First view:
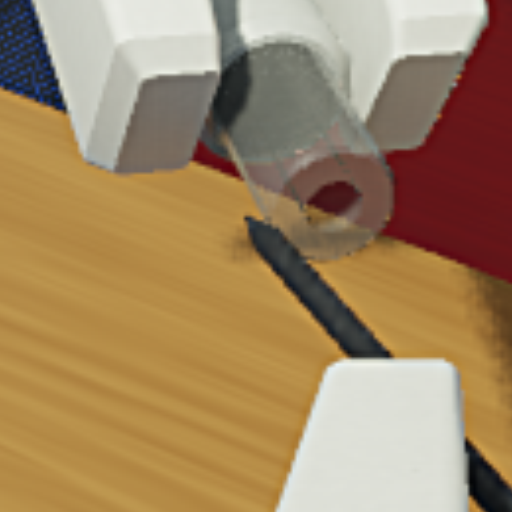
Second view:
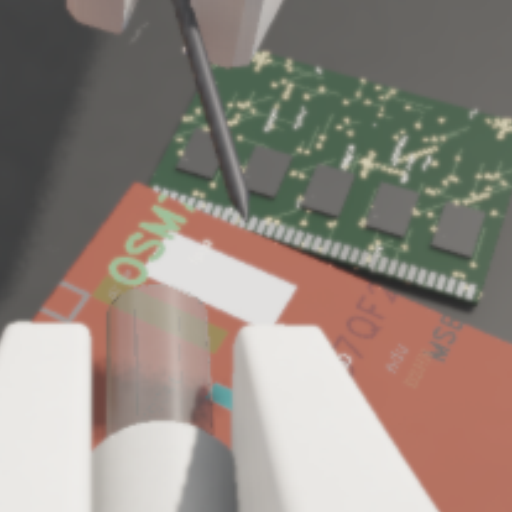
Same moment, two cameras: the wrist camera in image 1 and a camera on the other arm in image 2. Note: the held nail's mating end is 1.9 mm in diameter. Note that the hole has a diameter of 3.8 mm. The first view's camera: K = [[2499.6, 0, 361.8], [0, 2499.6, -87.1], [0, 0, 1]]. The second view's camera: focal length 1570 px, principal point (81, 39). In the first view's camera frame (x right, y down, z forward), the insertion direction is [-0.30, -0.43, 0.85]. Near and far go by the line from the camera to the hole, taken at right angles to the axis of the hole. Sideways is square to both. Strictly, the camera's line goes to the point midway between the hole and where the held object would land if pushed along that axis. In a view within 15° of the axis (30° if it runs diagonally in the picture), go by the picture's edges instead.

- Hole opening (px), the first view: (333, 207)
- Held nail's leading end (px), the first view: (246, 217)
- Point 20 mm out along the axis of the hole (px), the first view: (439, 397)
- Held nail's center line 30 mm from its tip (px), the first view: (505, 509)
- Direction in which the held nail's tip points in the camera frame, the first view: [-0.46, -0.38, 0.80]
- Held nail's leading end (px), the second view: (246, 221)
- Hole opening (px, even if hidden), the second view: (156, 312)
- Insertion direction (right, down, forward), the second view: [-0.01, 0.69, -0.73]
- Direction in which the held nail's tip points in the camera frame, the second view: [0.16, 0.71, -0.69]
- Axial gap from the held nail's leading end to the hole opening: 6.6 mm
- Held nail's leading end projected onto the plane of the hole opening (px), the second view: (251, 282)
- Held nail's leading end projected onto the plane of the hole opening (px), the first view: (218, 159)

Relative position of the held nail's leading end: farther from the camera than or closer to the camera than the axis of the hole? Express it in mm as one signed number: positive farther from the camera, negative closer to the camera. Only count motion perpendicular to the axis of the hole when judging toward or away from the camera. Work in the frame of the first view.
-7.4

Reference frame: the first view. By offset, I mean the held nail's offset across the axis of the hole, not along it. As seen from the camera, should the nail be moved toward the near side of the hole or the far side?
far

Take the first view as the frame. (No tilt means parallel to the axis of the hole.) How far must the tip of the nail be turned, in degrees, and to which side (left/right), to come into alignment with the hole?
10 degrees, right

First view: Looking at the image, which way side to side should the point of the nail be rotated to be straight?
Right

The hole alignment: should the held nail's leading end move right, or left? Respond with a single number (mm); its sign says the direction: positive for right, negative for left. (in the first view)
+4.9

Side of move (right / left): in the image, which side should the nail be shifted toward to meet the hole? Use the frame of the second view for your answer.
Left

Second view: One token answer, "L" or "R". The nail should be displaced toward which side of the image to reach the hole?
L
